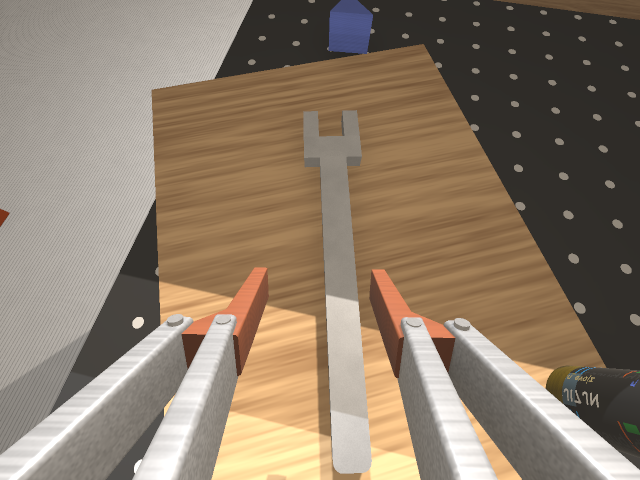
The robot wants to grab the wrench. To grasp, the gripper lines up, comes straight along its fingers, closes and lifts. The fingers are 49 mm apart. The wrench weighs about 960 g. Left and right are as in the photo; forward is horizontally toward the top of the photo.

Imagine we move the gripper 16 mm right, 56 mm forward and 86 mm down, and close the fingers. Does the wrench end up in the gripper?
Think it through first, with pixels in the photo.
Open fingertips: [308, 238] and [366, 239]
Their height above the table: 12 mm
Way in: clear.
The fingers overlap it by 10 mm from their tips.
Width at the pads: 25 mm
Once gripped, the pads press on it head-on.
Weight: about 960 g
Center of mass: [337, 236]
The pads can hold that.
Answer: Yes.

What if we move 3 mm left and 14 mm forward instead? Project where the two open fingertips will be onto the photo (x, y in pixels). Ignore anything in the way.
[264, 255] and [362, 256]

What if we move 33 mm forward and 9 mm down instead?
[275, 227] and [363, 229]

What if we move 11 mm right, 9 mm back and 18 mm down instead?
[293, 307] and [386, 309]

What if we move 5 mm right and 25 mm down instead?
[284, 292] and [370, 293]

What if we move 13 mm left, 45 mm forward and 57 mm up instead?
[212, 117] and [354, 120]

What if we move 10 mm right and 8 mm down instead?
[289, 286] and [386, 287]

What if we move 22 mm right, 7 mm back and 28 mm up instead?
[312, 285] and [442, 287]

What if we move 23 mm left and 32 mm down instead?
[238, 294] and [321, 295]
